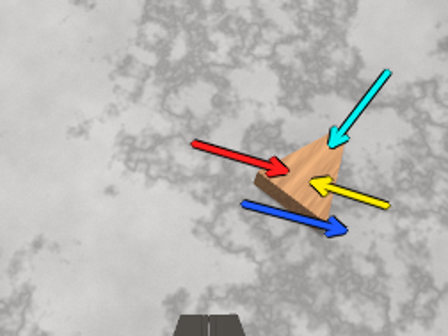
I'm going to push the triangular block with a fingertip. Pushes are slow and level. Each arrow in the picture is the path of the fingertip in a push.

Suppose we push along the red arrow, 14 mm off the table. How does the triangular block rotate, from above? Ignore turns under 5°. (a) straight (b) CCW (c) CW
b
